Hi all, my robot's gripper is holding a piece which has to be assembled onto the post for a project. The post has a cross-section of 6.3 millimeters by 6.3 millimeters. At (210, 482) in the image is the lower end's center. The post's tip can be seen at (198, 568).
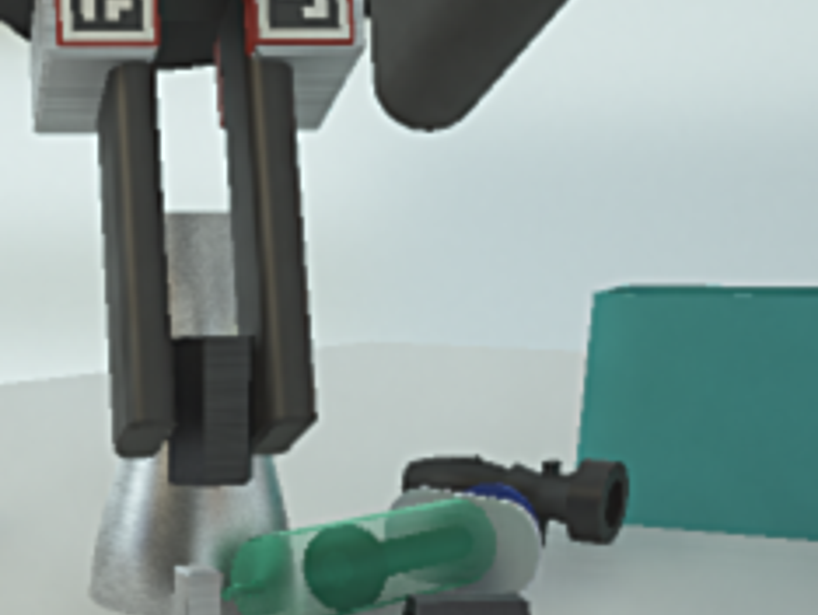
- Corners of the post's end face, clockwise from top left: (177, 565), (205, 563), (218, 570), (190, 572)
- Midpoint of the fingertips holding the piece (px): (212, 442)
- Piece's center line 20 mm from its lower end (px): (211, 364)
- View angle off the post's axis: 77°
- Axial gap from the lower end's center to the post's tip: 14.9 mm
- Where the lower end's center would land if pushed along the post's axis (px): (207, 567)
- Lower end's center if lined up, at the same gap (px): (201, 483)
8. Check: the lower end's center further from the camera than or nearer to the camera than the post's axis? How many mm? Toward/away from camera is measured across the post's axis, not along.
Hard to tell from this view: somewhere between 4.0 mm nearer and 8.0 mm further. A closer look or another angle would help.
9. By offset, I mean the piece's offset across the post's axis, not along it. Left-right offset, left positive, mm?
-1.6 mm
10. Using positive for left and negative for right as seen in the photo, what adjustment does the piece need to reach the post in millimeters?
+1.6 mm
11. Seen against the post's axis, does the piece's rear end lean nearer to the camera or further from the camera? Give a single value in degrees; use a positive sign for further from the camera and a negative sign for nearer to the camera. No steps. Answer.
+3
